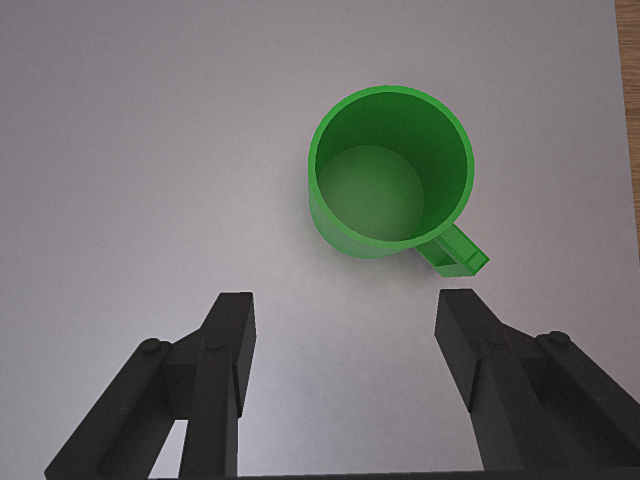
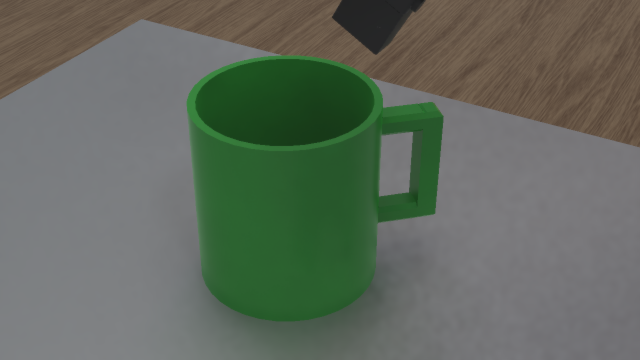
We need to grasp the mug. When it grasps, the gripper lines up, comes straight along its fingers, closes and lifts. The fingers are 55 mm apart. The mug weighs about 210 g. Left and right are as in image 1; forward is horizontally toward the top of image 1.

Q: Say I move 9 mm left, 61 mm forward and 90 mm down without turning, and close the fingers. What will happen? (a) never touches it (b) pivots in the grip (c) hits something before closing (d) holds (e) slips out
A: d

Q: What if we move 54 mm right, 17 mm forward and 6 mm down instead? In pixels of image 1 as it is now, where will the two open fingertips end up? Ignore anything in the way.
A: (426, 260) and (595, 258)

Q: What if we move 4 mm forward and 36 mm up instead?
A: (233, 310) and (483, 305)
